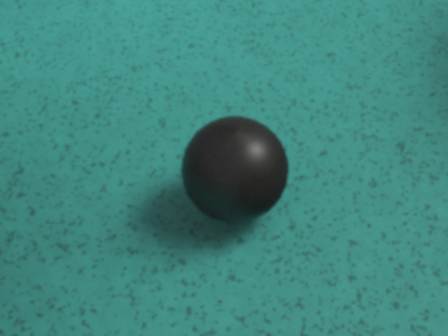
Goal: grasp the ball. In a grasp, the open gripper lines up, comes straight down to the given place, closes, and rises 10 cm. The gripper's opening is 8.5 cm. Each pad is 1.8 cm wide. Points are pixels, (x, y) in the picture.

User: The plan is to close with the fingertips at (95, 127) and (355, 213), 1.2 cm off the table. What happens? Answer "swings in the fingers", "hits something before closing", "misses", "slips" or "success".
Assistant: success
